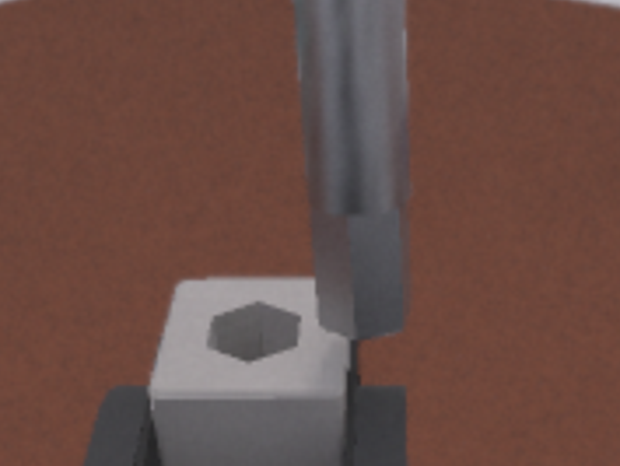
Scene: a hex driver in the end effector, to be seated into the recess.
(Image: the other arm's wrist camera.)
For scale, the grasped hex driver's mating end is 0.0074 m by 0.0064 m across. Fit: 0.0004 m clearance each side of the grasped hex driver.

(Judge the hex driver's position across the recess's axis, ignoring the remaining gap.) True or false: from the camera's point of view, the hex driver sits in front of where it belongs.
True
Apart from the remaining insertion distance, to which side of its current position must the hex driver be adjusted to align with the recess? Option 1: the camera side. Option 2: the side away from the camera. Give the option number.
2
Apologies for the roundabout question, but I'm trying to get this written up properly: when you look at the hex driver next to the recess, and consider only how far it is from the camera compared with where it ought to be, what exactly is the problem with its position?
It's too close to the camera
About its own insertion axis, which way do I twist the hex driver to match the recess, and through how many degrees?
Counterclockwise, through 10 degrees.
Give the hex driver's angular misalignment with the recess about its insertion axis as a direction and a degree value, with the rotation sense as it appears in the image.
clockwise 10 deg
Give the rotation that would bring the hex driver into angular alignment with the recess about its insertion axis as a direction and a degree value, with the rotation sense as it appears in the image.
anticlockwise 10 deg
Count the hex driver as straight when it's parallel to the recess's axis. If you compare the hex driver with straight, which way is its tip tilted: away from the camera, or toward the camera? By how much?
Toward the camera, 8 degrees
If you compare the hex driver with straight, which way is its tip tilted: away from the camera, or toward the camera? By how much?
Toward the camera, 8 degrees
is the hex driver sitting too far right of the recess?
yes
